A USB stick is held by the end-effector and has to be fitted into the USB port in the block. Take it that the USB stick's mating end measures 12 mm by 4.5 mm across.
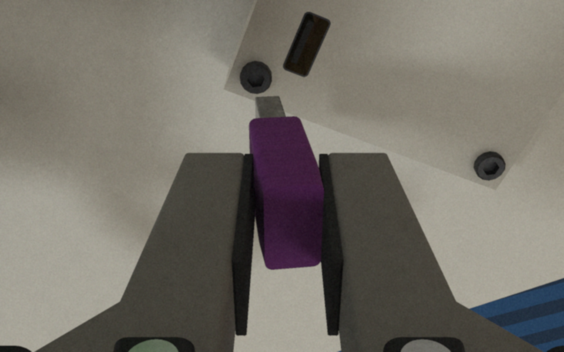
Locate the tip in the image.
(267,126)

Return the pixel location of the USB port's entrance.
(306,45)

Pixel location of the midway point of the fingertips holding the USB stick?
(286,186)

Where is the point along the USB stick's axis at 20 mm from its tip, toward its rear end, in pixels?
(280,178)

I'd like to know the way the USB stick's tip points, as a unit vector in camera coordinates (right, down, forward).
[-0.13, -0.49, 0.87]

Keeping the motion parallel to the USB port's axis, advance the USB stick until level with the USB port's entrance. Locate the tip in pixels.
(269,84)

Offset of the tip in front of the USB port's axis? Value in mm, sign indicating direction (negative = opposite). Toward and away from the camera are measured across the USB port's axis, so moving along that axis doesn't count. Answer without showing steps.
-8.6

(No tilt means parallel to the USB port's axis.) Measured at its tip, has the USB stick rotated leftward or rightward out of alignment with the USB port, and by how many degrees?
Leftward, 7°

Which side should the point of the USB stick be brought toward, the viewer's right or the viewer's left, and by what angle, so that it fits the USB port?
The viewer's right, 7°

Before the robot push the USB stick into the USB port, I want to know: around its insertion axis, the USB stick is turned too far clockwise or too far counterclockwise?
Too far counterclockwise

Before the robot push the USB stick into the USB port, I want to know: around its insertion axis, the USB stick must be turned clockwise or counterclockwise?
Clockwise
